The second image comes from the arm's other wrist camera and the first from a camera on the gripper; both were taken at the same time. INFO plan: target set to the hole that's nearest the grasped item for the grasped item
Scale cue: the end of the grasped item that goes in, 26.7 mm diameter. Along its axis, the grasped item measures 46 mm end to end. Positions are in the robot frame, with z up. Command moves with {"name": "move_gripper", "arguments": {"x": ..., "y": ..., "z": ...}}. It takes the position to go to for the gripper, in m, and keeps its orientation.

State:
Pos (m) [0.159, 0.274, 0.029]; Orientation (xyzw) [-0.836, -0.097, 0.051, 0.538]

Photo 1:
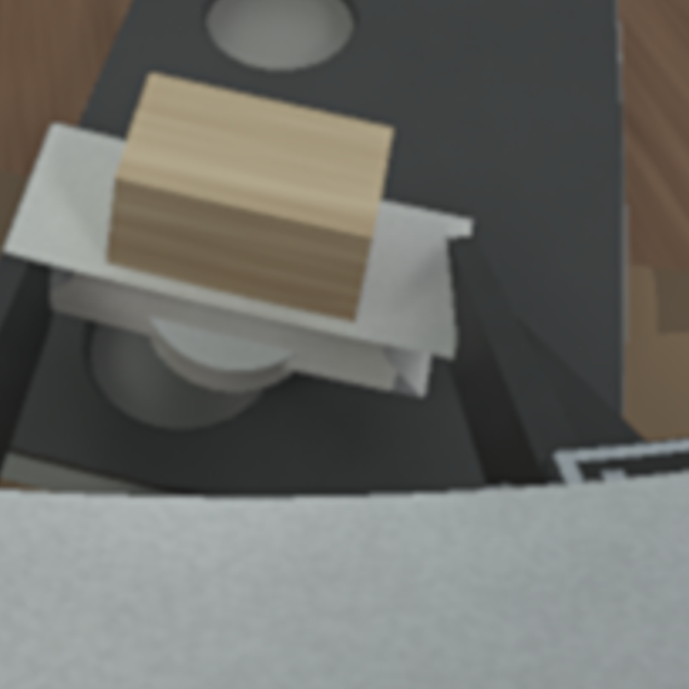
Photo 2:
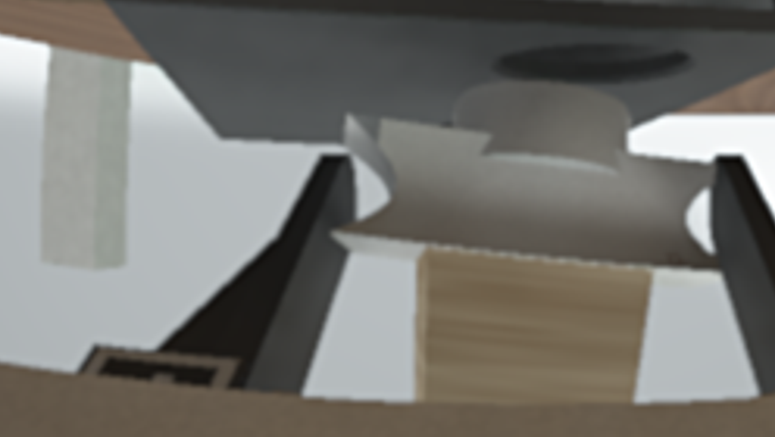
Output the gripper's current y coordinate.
0.274 m
